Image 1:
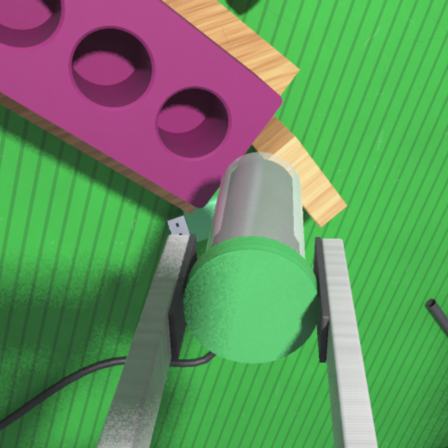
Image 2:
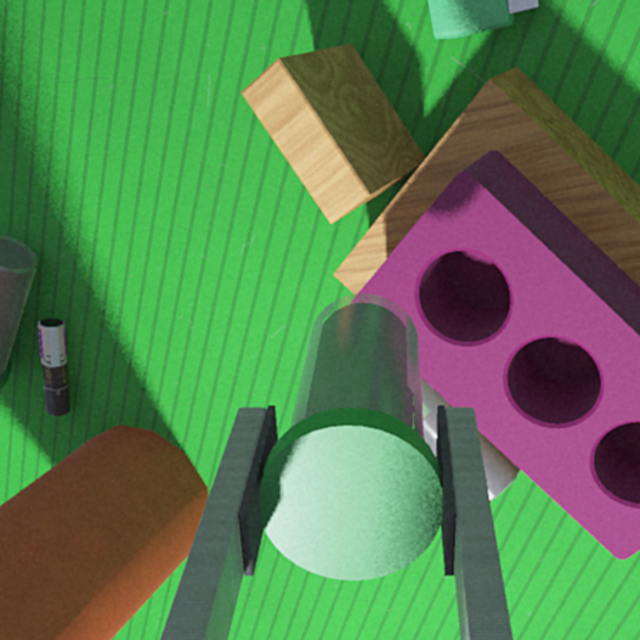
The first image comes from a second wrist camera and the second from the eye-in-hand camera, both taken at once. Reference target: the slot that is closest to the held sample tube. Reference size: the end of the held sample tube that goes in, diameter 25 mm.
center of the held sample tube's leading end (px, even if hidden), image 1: (260, 189)
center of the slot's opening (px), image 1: (194, 124)
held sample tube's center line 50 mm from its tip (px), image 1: (254, 272)
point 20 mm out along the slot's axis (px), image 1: (206, 144)
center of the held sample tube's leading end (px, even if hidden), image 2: (364, 343)
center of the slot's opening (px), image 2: (463, 298)
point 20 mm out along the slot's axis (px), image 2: (442, 323)
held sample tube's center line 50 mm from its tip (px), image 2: (355, 456)
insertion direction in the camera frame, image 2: [0.33, -0.45, 0.83]
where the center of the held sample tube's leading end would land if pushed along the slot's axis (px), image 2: (429, 278)
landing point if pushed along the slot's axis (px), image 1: (220, 134)
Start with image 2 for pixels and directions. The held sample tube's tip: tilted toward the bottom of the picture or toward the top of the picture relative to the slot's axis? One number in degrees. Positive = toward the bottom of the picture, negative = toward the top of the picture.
-1.2
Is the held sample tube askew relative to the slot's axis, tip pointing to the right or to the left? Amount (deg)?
left, 19.2°
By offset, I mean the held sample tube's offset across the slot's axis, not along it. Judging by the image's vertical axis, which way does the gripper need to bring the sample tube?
Down
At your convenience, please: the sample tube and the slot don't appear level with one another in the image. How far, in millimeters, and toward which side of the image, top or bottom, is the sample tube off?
Toward the top, 5 mm
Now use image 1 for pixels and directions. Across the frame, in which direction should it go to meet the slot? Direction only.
left
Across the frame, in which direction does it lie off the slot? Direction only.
right
